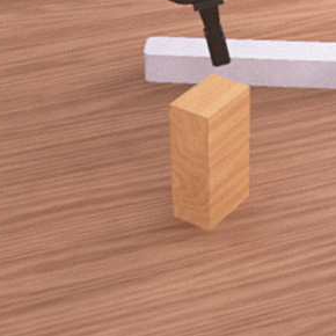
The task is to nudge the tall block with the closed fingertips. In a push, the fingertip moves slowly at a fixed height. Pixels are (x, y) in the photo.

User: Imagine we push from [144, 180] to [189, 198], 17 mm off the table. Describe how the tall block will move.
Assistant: It slides, and turns counterclockwise by about 35° (seen from above).
